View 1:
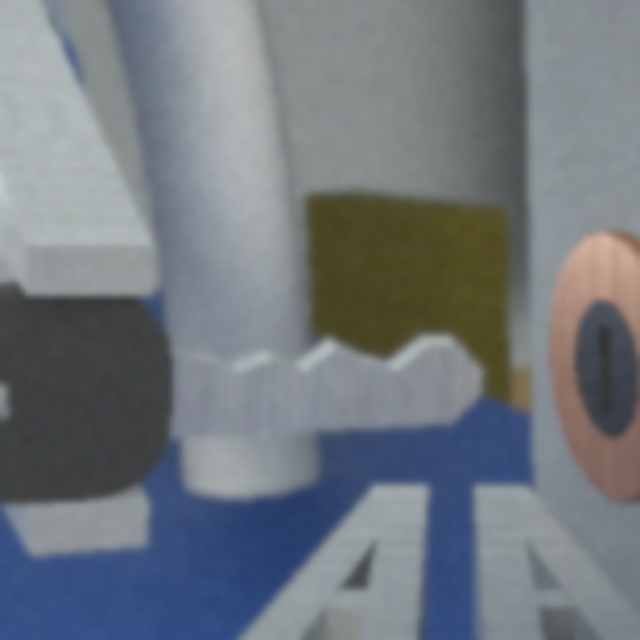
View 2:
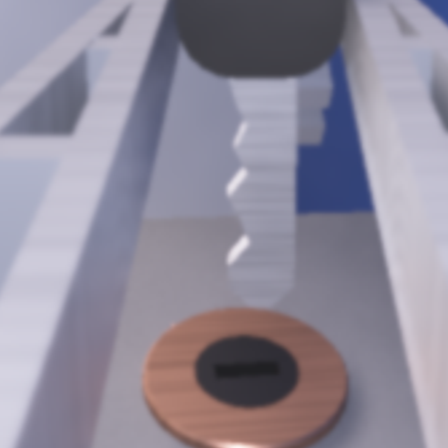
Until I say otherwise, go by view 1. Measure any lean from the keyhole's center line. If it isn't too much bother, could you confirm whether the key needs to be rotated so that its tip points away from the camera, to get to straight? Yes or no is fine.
No

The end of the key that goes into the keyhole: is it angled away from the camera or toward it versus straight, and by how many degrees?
Away from the camera, 3°

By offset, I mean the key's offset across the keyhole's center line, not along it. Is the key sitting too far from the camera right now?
Yes

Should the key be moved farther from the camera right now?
No

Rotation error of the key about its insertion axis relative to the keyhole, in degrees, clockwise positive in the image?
+10

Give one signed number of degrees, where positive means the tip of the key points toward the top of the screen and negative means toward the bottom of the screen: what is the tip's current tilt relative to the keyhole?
-4

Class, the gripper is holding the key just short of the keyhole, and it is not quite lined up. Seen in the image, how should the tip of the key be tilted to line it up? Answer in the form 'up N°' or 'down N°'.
up 4°

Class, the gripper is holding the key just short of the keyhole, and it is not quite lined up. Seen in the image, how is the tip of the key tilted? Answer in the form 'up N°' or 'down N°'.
down 4°
